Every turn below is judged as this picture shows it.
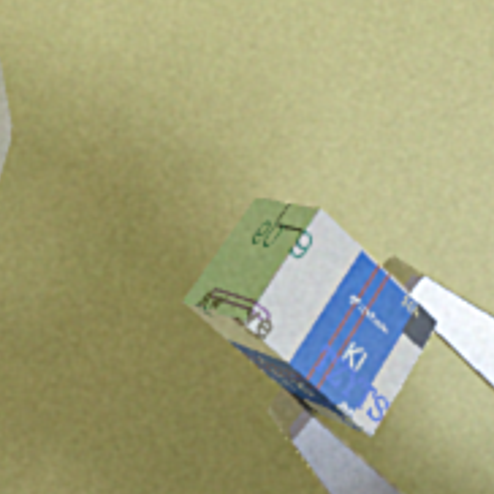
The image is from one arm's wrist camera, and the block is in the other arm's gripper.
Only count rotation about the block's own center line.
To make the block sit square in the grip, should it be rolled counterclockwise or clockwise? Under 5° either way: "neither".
Clockwise
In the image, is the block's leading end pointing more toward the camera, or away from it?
Toward
